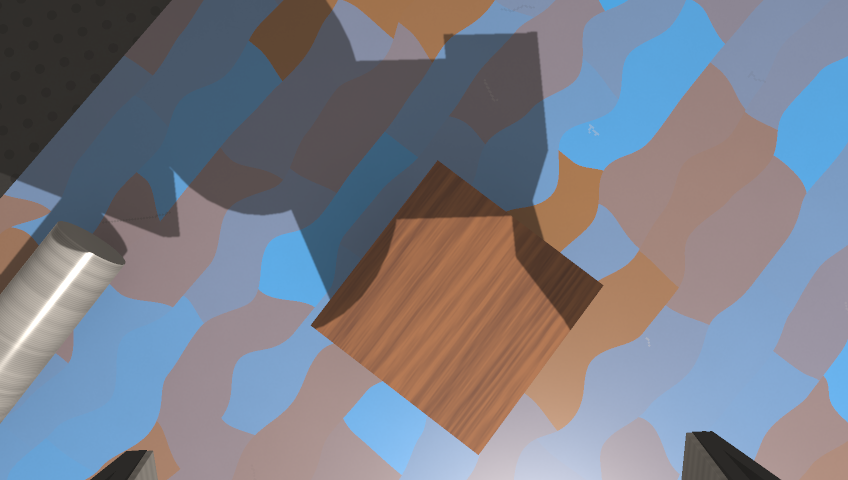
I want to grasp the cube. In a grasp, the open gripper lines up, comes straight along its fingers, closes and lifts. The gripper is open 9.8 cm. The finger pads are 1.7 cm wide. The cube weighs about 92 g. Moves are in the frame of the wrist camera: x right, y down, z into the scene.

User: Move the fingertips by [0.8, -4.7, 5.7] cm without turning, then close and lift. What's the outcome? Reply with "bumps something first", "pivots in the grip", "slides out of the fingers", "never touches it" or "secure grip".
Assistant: slides out of the fingers

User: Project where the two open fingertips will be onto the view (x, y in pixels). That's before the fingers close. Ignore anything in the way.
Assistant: [275, 236] and [628, 226]

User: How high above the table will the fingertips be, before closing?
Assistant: 4.1 cm

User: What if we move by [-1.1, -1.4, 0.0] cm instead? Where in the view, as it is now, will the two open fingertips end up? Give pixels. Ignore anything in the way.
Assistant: [101, 413] and [623, 396]

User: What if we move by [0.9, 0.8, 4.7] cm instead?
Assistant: [270, 450] and [645, 437]

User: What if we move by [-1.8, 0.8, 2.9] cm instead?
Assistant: [135, 472] and [555, 458]

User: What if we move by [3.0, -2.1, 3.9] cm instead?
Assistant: [347, 344] and [738, 331]
